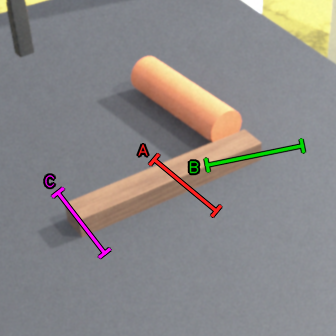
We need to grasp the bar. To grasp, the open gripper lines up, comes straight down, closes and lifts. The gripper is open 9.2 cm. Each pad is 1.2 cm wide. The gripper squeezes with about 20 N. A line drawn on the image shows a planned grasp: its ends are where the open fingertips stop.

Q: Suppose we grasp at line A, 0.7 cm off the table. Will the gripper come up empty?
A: No
